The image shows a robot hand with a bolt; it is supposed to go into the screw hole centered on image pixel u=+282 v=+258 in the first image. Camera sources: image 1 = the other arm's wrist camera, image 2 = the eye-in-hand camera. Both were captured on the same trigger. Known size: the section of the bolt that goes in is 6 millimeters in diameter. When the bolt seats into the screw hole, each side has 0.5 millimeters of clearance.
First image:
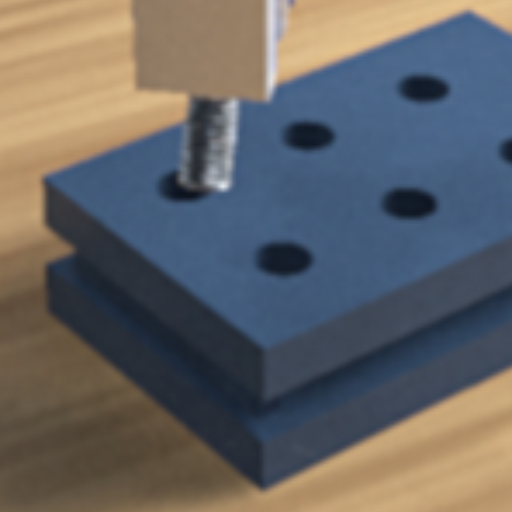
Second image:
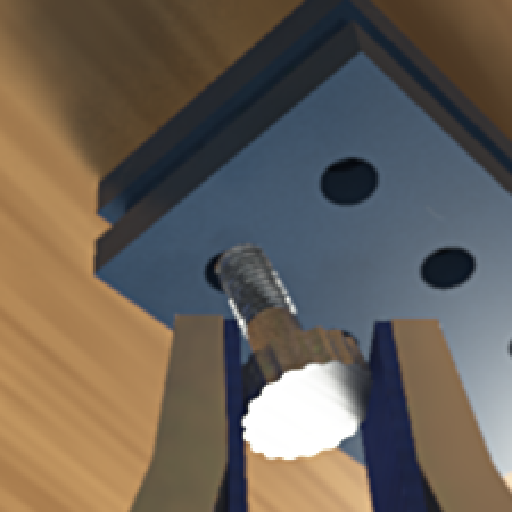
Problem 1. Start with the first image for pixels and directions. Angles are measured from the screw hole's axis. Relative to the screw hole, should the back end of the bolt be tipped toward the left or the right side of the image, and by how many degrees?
Toward the left side, 5 degrees
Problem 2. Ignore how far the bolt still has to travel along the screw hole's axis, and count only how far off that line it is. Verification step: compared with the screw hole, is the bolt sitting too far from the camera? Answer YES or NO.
YES
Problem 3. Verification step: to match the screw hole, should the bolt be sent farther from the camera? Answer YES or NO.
NO
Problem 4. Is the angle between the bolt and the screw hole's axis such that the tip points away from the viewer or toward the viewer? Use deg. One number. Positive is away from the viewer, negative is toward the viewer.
-14
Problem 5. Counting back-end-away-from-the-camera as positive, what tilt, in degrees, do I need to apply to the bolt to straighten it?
-14 degrees
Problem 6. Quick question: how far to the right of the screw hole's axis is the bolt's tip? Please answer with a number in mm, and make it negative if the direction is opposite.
-9.0
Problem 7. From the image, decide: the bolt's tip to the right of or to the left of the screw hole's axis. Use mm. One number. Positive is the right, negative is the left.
-9.0
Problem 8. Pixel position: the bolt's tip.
(204, 182)
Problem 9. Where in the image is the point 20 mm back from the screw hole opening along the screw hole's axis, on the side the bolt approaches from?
(286, 106)
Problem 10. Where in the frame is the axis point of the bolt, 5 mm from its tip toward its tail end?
(208, 139)
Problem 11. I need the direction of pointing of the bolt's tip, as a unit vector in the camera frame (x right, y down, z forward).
[-0.11, 0.96, 0.25]
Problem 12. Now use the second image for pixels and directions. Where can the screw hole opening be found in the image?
(232, 272)
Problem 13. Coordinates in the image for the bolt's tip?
(241, 262)
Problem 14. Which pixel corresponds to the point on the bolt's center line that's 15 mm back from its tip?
(285, 356)
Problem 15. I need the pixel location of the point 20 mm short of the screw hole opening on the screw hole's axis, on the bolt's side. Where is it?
(241, 387)
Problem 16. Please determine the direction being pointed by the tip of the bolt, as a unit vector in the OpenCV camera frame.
[-0.28, -0.68, 0.68]
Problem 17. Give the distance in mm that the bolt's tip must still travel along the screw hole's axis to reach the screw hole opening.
9.2 mm
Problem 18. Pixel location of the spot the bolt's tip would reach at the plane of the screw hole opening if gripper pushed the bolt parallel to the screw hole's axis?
(236, 213)
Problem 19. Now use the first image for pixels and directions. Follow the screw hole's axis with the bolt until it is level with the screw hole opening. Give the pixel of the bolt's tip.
(203, 250)
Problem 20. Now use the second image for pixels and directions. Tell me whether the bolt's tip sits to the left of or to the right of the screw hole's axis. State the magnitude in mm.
1.2 mm right
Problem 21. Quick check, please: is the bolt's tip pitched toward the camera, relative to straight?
Yes
